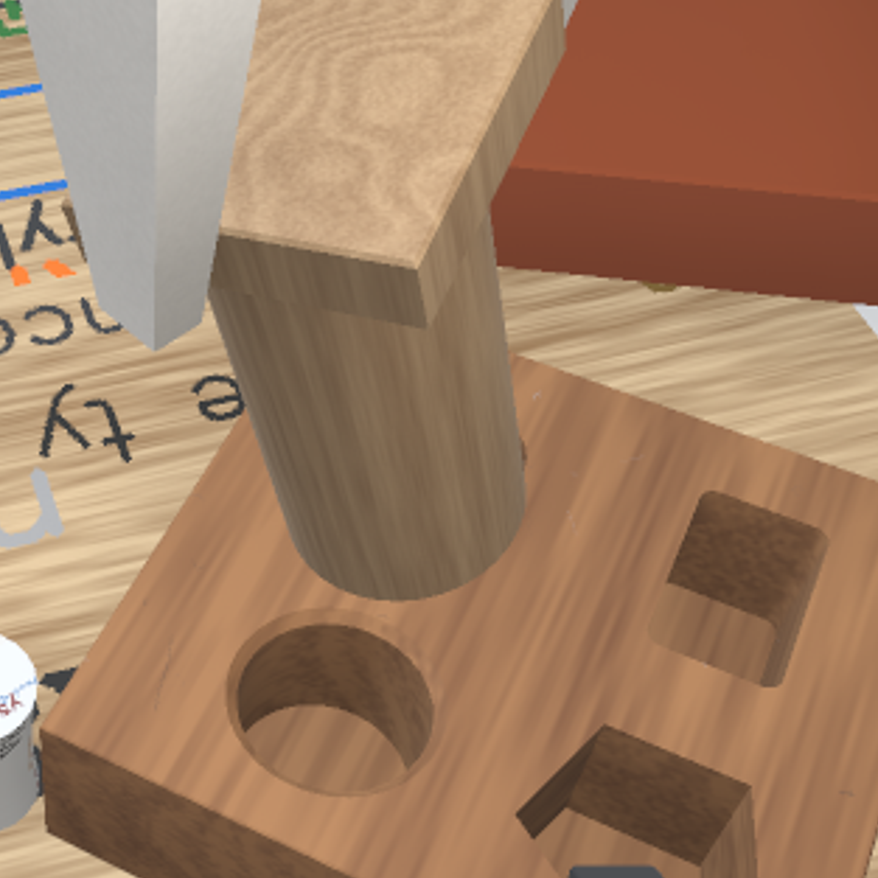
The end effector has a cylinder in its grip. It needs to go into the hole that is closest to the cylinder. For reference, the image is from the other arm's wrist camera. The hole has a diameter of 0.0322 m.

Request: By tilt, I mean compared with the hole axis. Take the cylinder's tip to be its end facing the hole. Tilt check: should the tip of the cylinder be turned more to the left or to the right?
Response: left
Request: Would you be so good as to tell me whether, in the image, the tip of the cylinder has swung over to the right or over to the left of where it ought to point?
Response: It has swung 14.3° over to the right.
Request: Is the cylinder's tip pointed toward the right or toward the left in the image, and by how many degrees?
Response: Toward the right, 14.3°
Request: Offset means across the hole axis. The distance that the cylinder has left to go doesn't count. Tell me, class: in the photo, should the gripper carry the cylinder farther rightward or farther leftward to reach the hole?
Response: It should carry it farther leftward.
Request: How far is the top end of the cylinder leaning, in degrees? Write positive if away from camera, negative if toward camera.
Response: -7.5°
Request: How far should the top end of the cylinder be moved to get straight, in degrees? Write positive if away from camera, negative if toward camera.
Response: +7.5°
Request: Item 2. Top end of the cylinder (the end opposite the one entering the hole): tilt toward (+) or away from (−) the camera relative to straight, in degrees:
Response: 7.5°
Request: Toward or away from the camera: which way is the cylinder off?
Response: Toward the camera
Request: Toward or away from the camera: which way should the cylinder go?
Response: Away from the camera
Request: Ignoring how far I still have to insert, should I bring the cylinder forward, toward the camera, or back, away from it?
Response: I should bring it back.
